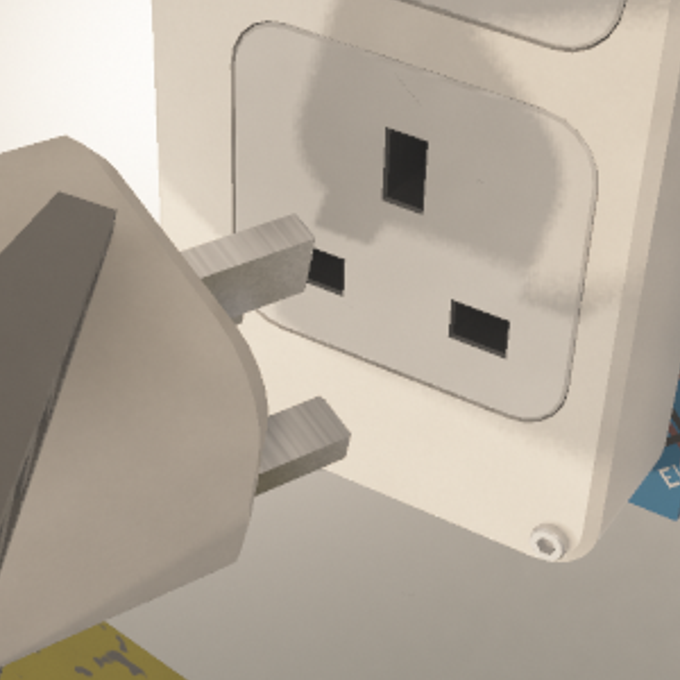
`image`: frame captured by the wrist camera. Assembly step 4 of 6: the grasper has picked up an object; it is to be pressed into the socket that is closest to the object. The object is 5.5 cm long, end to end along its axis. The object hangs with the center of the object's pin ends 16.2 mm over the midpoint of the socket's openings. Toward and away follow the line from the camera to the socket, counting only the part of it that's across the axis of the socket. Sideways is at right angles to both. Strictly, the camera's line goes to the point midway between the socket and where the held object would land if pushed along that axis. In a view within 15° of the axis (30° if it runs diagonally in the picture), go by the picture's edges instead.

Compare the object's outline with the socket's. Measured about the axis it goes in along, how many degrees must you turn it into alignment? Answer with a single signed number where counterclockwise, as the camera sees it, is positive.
+13.5 degrees

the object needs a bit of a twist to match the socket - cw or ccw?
ccw

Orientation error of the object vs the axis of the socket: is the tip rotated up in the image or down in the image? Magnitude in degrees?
down, 18.4°

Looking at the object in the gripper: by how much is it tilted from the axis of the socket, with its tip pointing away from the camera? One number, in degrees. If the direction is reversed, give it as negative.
-16.4

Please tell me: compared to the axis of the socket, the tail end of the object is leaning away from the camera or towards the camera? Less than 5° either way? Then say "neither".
away

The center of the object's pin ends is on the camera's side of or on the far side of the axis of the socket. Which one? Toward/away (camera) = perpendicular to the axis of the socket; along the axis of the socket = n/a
far side

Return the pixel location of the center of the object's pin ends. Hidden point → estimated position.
(294, 299)

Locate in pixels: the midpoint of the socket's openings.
(400, 229)

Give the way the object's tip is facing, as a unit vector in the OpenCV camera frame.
[0.79, -0.36, 0.50]

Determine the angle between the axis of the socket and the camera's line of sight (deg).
41.6°

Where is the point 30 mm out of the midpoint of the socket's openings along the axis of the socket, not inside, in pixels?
(253, 358)

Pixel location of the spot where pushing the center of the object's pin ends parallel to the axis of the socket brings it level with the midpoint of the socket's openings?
(370, 234)
